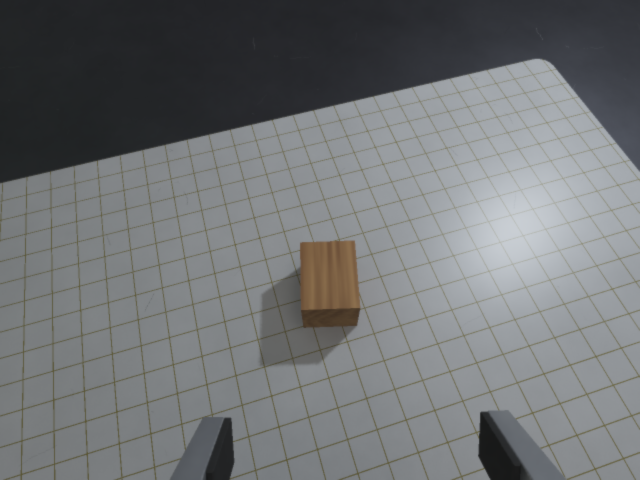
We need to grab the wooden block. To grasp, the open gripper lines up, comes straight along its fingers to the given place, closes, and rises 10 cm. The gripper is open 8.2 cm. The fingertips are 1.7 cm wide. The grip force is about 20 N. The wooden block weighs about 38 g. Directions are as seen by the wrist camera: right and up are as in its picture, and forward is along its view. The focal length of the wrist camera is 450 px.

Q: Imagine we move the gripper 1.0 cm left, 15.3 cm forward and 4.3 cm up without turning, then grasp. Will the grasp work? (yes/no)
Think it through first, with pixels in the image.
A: Open fingertips: (262, 274) and (384, 271)
Their height above the table: 2.5 cm
Way in: clear.
The fingers overlap it by 2.0 cm from their tips.
Width at the pads: 3.6 cm
Once gripped, the pads press on it head-on.
Weight: about 38 g
Center of mass: (328, 284)
The pads can hold that.
Answer: yes
